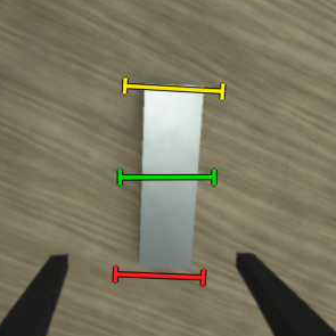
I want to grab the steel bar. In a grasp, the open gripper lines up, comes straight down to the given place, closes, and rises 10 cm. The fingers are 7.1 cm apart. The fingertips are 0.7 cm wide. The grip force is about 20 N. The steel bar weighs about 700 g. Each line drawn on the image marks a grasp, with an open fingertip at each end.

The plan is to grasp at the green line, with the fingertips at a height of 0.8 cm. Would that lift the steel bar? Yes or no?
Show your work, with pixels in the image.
Open fingertips: (120, 177) and (214, 177)
Way in: clear.
The fingers overlap it by 0.8 cm from their tips.
Width at the pads: 3.9 cm
Once gripped, the pads press on it head-on.
Weight: about 700 g
Center of mass: (168, 179), 0.2 cm horizontally from the middle of where it's gripped
The pads can hold that.
Answer: Yes
